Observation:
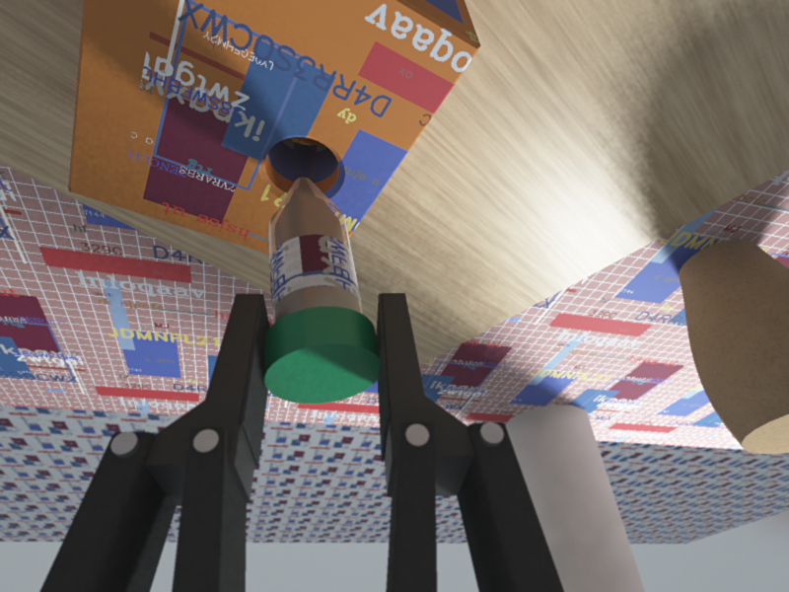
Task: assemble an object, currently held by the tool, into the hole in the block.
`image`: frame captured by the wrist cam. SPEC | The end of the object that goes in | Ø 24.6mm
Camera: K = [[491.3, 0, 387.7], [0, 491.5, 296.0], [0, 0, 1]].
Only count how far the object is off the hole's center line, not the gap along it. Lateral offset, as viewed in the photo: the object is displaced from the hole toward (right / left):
Right
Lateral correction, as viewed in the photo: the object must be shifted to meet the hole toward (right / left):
Left
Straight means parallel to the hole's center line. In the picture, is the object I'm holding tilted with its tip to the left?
Yes
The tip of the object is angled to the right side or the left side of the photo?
It is angled to the left side.
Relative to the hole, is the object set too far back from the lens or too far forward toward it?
Too far back from the lens, 4 mm.
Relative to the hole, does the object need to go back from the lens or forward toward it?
Forward toward the lens, 4 mm.
